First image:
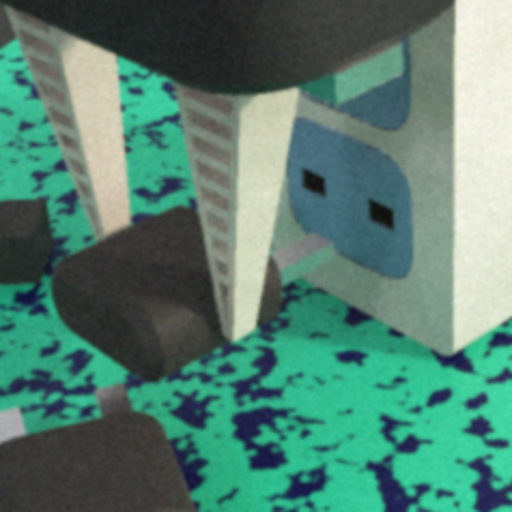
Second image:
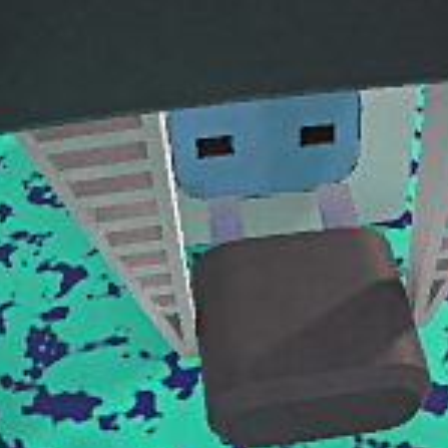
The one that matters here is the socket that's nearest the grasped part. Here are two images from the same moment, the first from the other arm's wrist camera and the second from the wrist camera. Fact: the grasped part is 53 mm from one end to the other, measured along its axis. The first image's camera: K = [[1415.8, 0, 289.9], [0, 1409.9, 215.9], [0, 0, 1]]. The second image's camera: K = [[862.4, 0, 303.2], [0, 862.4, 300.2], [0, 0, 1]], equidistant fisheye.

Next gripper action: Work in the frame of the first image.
It's lined up and straight, so slide it straight in.
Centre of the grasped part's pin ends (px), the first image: [290, 226]
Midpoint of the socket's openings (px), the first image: [346, 198]
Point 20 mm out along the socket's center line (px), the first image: [281, 231]
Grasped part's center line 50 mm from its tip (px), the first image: [106, 319]
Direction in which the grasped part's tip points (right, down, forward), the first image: [0.74, -0.37, 0.56]
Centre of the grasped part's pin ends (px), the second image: [277, 195]
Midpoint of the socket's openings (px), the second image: [266, 141]
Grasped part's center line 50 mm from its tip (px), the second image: [320, 406]
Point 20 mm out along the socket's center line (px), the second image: [279, 205]
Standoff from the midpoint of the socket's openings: 17.2 mm
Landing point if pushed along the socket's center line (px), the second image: [266, 141]
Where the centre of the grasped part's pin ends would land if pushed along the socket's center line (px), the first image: [346, 198]
